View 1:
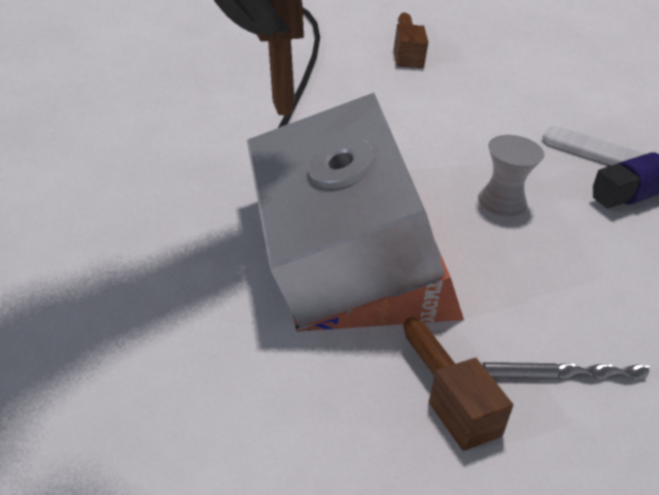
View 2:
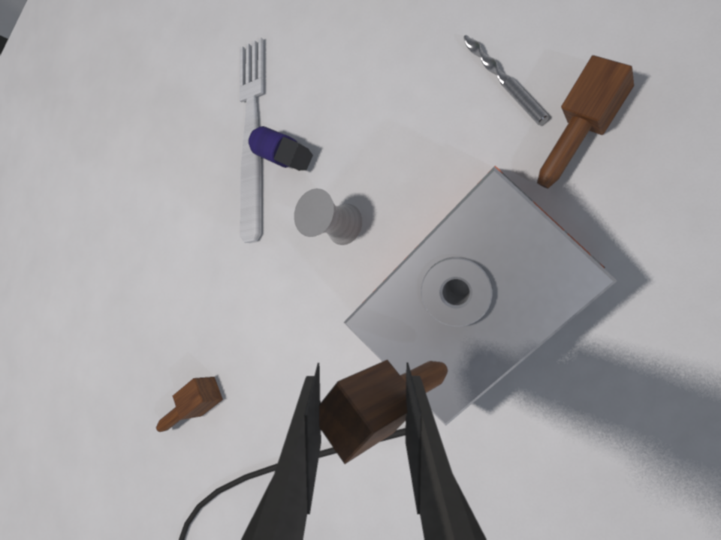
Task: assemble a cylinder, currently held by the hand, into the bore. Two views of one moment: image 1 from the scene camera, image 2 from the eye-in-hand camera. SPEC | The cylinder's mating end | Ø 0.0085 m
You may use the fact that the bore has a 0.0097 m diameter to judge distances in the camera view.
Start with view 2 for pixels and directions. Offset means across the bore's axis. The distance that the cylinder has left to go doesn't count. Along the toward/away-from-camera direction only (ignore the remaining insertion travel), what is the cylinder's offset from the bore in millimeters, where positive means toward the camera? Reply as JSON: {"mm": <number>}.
{"mm": -23}

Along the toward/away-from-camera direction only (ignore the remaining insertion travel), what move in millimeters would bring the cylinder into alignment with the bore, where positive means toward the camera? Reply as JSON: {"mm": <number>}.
{"mm": 23}

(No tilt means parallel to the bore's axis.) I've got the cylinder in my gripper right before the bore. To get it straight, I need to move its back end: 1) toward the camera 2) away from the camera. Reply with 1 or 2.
1

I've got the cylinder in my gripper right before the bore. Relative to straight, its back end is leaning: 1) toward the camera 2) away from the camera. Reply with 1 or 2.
2

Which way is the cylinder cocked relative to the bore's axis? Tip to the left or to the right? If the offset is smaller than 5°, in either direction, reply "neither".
Right

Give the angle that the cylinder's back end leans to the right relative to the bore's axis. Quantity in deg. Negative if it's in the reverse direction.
-22
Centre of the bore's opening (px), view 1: (339, 159)
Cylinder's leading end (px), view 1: (284, 113)
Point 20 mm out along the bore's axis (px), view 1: (323, 115)
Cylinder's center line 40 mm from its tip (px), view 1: (277, 3)
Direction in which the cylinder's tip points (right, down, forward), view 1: [0.04, 0.91, 0.42]
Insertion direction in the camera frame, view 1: [0.30, 0.69, 0.66]
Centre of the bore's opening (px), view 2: (455, 292)
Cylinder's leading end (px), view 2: (441, 369)
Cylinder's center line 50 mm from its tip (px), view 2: (342, 422)
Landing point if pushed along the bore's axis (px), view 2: (445, 355)
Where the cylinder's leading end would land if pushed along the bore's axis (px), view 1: (297, 143)
